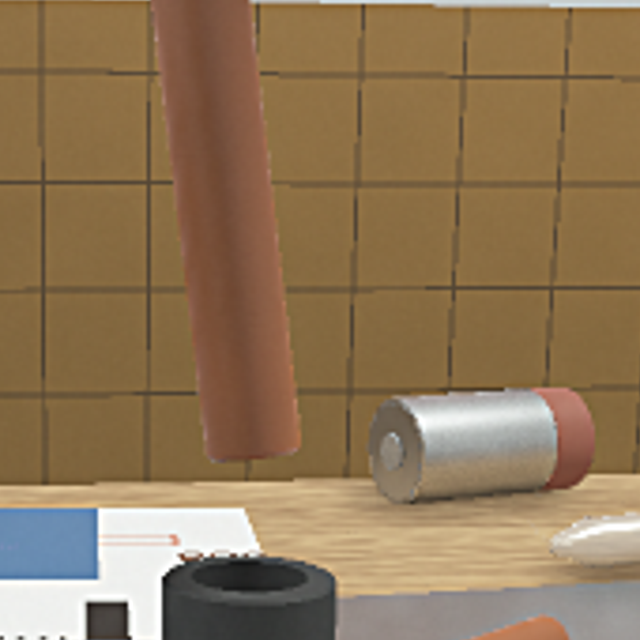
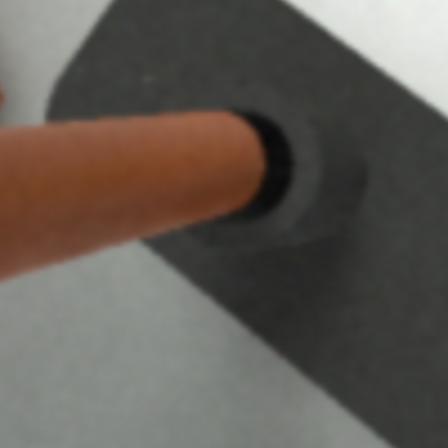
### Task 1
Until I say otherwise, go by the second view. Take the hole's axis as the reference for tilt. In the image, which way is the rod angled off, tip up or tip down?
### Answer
Tip up
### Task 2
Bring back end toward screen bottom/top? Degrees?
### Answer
Toward screen top, 6°
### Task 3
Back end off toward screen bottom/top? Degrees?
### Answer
Toward screen bottom, 6°
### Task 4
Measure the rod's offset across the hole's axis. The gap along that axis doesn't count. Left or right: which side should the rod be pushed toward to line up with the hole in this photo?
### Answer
left
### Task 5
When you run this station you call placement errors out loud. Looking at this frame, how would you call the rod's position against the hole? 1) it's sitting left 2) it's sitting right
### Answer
2
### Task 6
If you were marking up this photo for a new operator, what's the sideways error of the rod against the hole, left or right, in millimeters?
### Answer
Right, 0.9 mm
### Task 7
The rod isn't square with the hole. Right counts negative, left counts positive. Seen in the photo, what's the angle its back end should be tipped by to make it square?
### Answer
-7°
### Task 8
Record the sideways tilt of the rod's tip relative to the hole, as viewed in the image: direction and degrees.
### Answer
Right, 7°
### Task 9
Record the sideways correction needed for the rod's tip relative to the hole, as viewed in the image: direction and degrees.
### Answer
Left, 7°
